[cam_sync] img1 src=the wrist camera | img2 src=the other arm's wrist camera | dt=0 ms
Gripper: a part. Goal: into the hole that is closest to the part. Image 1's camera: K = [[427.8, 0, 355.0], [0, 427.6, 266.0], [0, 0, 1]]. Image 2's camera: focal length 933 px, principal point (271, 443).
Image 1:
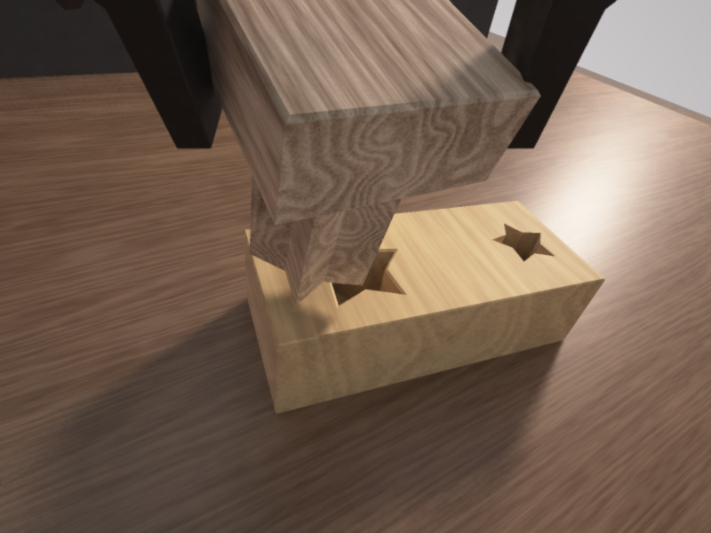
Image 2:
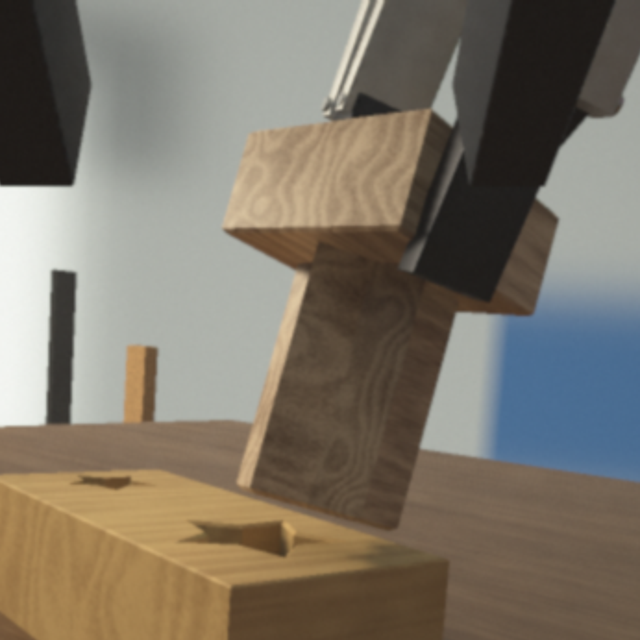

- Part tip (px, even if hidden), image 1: (310, 257)
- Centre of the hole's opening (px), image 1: (355, 267)
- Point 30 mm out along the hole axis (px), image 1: (365, 207)
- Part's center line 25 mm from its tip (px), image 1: (320, 214)
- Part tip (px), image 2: (311, 509)
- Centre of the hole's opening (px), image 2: (255, 535)
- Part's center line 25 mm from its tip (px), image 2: (337, 414)
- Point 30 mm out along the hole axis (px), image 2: (262, 425)
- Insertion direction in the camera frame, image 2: [-0.06, 0.99, 0.11]
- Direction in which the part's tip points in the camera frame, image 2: [-0.27, 0.96, -0.05]
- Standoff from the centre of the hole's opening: 11 mm
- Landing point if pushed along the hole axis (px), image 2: (308, 551)
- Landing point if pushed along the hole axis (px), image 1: (309, 277)

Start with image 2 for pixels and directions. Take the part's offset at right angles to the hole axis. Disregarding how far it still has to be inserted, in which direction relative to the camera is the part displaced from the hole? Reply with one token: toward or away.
toward

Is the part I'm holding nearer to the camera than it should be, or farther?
It's nearer than it should be.

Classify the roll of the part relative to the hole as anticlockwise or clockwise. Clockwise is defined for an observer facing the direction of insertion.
Anticlockwise

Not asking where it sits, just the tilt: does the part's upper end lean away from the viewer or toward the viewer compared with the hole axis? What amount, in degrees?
Away, 9.6°

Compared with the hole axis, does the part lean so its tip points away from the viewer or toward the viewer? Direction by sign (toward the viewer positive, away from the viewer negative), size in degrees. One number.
9.6

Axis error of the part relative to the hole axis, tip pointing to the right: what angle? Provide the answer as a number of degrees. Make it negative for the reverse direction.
-11.7

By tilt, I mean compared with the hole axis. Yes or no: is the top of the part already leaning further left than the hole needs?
no

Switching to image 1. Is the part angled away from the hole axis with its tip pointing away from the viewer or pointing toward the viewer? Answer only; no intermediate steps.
Away

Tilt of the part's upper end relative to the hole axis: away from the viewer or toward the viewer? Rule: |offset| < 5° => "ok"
Toward
